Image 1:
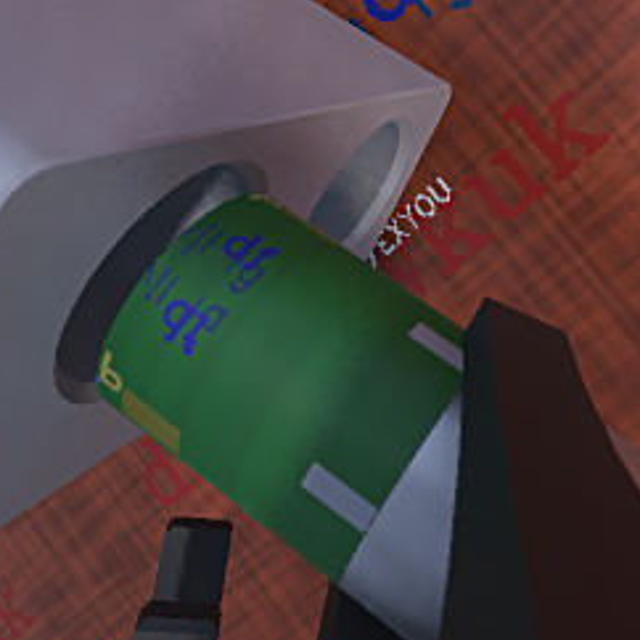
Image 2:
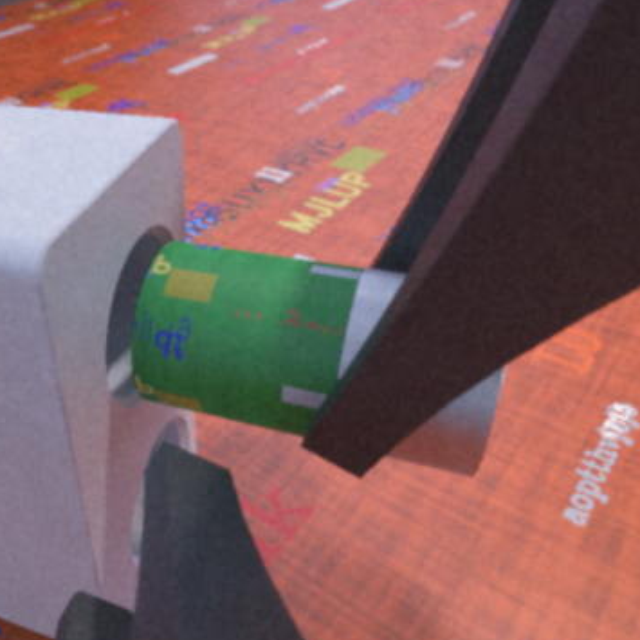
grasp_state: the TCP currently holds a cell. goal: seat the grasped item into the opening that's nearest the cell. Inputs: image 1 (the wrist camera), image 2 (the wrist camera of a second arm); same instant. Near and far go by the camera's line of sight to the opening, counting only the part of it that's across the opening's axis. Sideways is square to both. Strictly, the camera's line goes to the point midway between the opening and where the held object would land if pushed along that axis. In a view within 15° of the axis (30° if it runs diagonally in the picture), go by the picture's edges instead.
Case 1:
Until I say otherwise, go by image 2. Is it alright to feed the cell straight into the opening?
Yes. It's lined up and straight, so guide it straight in.
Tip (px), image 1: (193, 296)
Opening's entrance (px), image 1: (173, 281)
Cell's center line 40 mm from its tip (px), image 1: (440, 477)
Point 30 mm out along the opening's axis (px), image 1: (352, 412)
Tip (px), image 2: (163, 320)
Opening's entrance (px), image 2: (147, 317)
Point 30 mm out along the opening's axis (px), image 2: (292, 345)
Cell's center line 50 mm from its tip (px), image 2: (423, 370)
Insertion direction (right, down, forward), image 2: [-0.92, -0.17, 0.35]
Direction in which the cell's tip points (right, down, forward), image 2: [-0.92, -0.17, 0.35]
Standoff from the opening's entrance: 4 mm
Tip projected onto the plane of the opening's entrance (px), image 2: (147, 317)
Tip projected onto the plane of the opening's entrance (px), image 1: (174, 281)
